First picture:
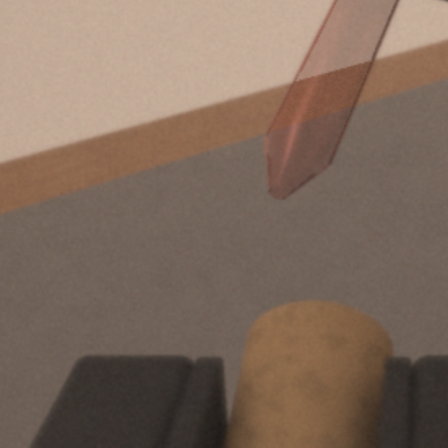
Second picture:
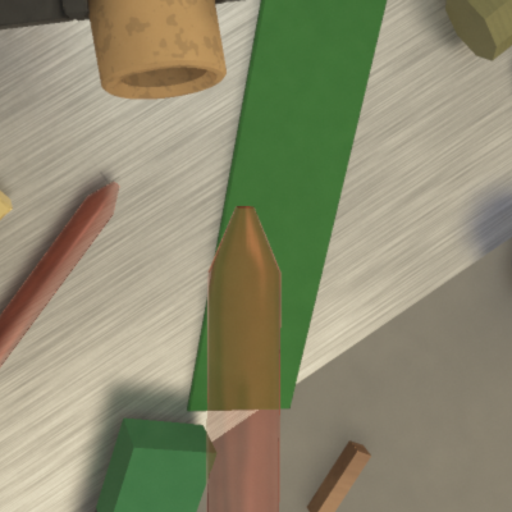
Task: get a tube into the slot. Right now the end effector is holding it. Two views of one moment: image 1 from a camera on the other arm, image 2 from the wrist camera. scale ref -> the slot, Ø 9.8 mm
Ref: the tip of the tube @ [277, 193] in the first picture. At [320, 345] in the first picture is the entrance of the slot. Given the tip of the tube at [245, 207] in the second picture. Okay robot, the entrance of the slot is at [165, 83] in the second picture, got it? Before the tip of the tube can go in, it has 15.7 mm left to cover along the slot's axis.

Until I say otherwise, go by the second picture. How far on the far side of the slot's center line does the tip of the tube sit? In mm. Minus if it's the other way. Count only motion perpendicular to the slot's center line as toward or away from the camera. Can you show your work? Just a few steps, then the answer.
The second picture: tip at [245, 207], slot at [165, 83]
The first picture: tip at [277, 193], slot at [320, 345]
Let g be the gap along the axis, d the offset away from the second picture's camera, and s the offset to the right in the second picture
s ≈ 6.4 mm
In the second picture it looks 14.0 mm out along the axis: 0.97 g + 0.26 d - 0.01 s = 14.0
In the first picture it looks 14.9 mm out along the axis: 0.81 g - 0.59 d - 0.05 s = 14.9
Solving: g = 15.7 mm, d = -4.3 mm
So: -4.3

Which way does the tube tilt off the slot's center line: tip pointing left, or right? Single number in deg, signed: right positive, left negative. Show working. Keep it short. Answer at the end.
Tip at [245, 207]
30 mm back along its center line: [243, 475]
If it were straight, that would be at [289, 470]
The difference has a component of 46.1 px left
At about 8.95 px/mm, that's 46.1 / 8.95 = 5.2 mm
Its back end leans asin(5.2 / 30) = 10° that way, so its tip points right
So: 10

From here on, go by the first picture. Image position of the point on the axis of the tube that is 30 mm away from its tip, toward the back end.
[352, 33]

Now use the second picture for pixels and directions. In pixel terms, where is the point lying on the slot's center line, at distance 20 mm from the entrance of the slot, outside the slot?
[195, 256]

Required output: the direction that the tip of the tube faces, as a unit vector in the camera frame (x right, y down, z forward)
[0.01, -1.00, -0.03]

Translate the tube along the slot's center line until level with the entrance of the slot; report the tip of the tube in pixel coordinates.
[221, 65]

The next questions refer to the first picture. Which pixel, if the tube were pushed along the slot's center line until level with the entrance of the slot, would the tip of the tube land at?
[252, 312]

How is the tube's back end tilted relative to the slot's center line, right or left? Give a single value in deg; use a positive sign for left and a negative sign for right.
-10
